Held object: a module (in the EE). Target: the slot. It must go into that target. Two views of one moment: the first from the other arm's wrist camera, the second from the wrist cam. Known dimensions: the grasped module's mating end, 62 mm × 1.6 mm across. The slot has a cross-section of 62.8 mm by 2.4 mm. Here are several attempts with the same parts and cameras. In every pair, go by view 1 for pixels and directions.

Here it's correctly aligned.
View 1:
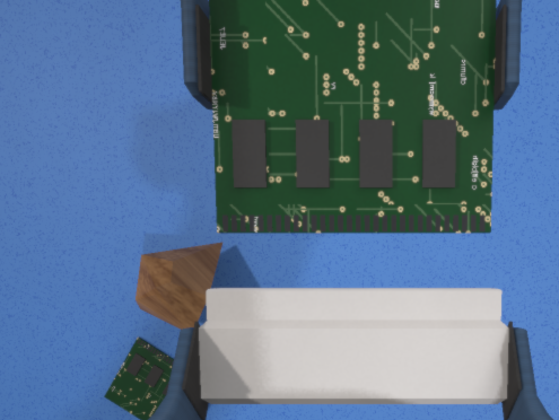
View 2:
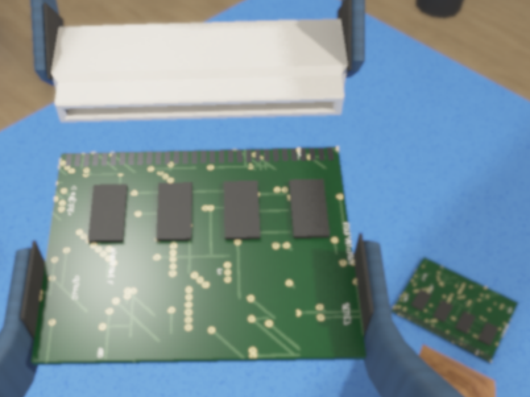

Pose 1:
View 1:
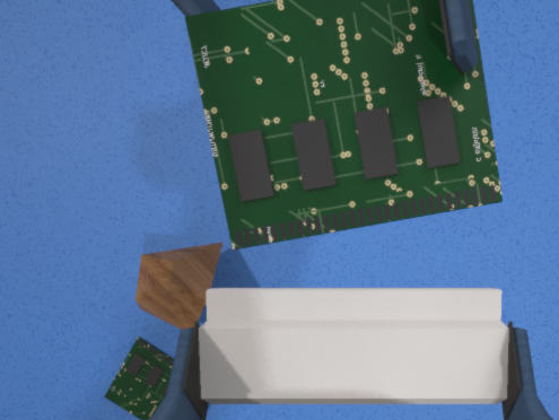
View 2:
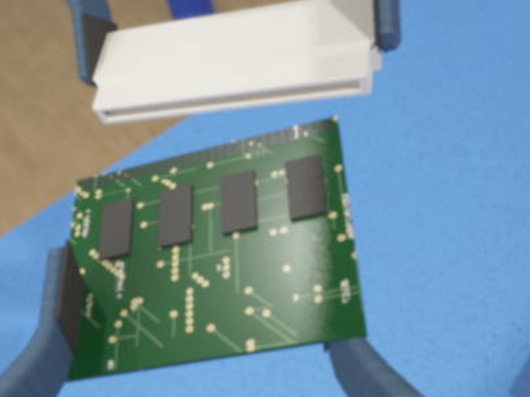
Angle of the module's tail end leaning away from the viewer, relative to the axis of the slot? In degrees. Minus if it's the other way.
0.4
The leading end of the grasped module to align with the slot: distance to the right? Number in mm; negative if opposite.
-3
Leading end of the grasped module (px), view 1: [367, 226]
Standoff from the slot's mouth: 14 mm

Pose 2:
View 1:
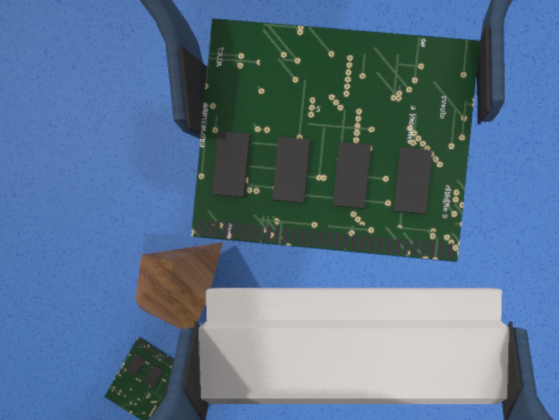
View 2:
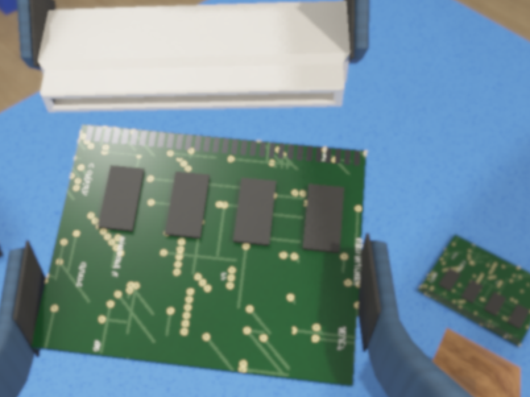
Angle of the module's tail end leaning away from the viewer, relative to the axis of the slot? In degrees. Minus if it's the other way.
6.1
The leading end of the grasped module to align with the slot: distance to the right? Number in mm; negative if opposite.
7
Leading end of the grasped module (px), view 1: [323, 249]
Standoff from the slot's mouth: 9 mm

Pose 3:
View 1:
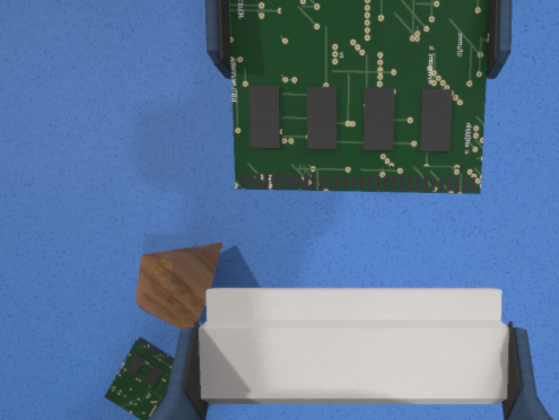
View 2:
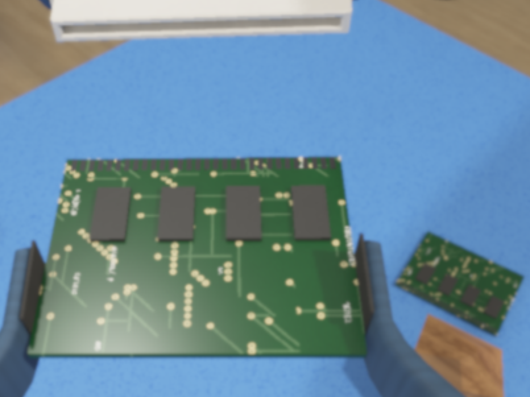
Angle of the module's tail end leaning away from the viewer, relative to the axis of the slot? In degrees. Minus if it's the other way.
-5.1
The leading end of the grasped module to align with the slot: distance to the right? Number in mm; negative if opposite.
-1
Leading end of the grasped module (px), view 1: [358, 191]
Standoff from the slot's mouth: 24 mm
